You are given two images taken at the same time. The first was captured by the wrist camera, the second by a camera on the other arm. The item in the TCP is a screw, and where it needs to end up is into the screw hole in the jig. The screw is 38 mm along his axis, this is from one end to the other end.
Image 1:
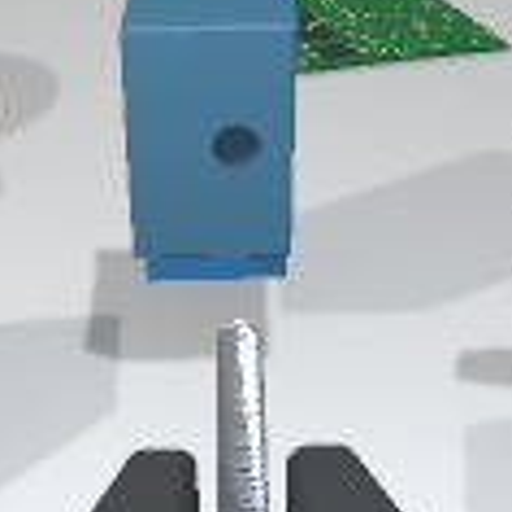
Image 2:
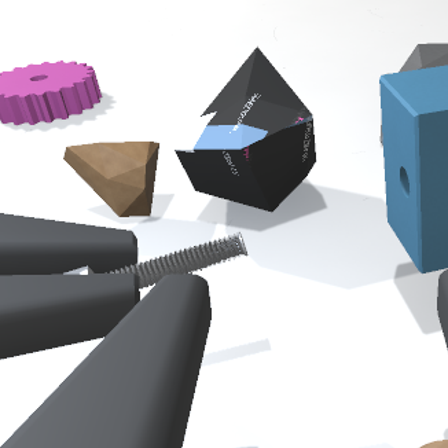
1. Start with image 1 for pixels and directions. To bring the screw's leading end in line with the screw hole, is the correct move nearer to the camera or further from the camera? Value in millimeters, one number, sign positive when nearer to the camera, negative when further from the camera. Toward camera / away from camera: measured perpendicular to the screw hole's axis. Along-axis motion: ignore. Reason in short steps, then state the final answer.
Image 1: tip at (239, 337), screw hole at (236, 146)
Image 2: tip at (244, 243), screw hole at (404, 182)
Let g be the gap along the axis, d the offset away from image 1's camera, and s the offset to the right in image 1
s ≈ -0.1 mm
In image 1 it looks 24.1 mm out along the axis: 0.45 g + 0.89 d = 24.1
In image 2 it looks 37.8 mm out along the axis: 0.96 g + 0.13 d - 0.24 s = 37.8
Solving: g = 38.3 mm, d = 7.7 mm
=> 7.7
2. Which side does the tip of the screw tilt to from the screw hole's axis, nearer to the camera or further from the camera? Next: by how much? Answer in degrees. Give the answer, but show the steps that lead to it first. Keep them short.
If it were straight, the screw would be seen about 37° from end-on
It's seen about 44° from end-on
Its tail end leans 44 - 37 = 7° further from the camera, so its tip points nearer to the camera
=> 7° nearer
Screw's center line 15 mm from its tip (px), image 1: (240, 425)
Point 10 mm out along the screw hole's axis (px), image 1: (237, 177)
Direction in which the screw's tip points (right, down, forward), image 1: [-0.10, -0.77, 0.63]
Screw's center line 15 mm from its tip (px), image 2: (177, 264)
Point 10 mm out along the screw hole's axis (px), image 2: (363, 190)
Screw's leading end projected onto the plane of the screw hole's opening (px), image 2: (405, 211)
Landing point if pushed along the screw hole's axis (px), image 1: (236, 191)
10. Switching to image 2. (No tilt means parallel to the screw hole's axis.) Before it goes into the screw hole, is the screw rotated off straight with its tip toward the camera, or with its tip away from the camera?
It's rotated with its tip toward the camera.
